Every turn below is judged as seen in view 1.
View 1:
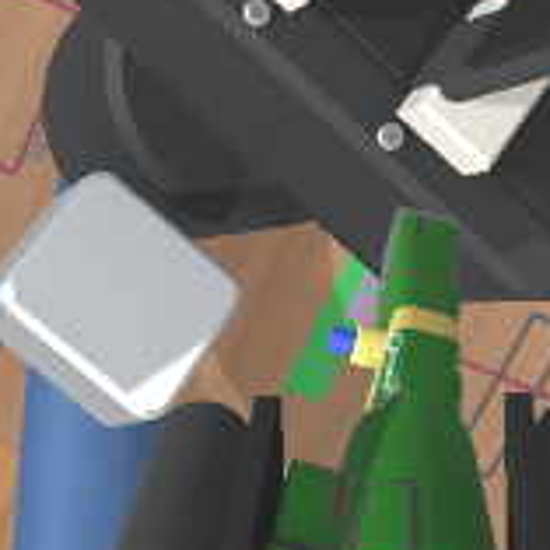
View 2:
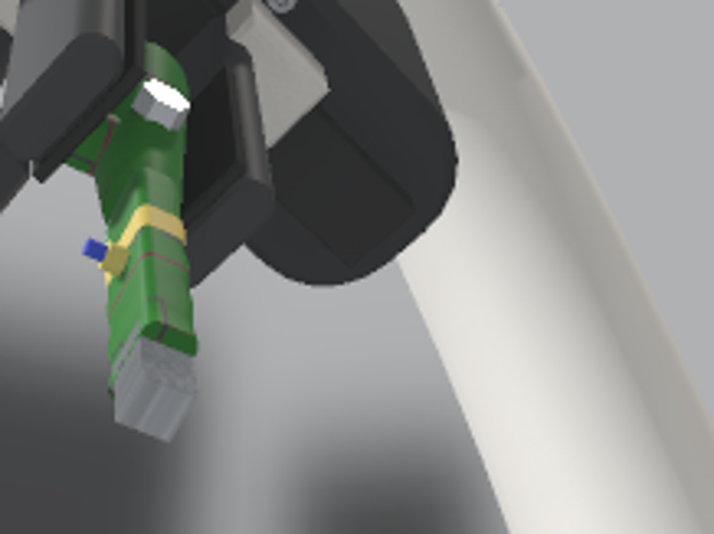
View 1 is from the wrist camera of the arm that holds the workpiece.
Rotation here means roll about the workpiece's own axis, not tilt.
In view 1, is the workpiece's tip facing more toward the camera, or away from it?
away
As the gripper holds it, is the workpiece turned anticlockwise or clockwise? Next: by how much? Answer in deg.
clockwise, 17°
